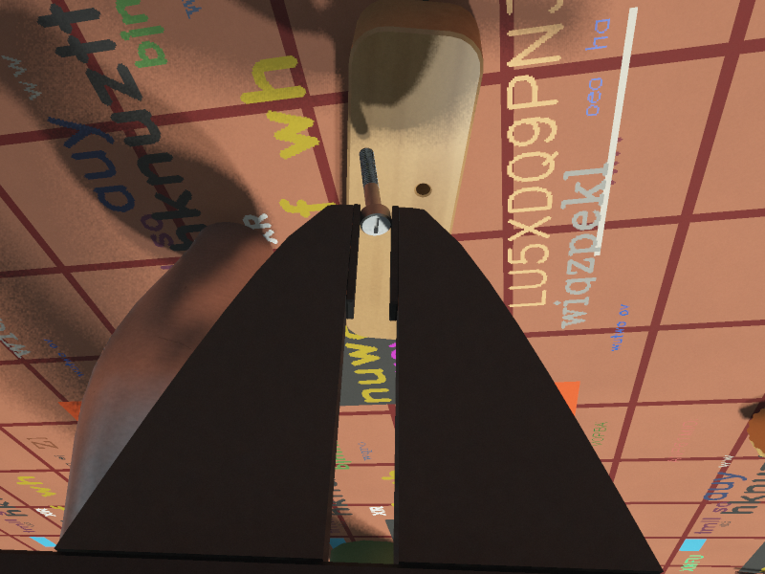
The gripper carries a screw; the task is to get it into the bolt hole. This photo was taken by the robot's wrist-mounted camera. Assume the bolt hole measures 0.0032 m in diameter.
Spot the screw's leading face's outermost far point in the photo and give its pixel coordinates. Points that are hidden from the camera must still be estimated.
[366, 159]

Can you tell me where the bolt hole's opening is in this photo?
[423, 190]

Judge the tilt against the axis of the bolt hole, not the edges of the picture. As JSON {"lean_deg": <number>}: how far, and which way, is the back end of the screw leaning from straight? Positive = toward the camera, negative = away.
{"lean_deg": -5}

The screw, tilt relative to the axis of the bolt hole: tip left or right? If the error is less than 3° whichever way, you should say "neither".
Left

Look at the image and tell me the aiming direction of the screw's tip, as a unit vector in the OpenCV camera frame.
[-0.10, -0.79, 0.60]

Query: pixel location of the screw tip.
[366, 153]

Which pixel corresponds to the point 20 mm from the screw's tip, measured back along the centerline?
[376, 225]

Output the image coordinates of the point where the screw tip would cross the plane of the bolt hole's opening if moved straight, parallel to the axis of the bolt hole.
[368, 139]

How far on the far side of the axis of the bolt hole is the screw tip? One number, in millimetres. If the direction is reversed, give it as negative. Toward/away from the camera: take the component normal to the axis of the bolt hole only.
-11.9

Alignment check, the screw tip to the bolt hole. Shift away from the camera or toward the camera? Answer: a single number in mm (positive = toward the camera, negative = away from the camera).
-11.9

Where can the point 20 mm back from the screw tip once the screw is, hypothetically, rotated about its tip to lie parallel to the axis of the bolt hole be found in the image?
[357, 217]
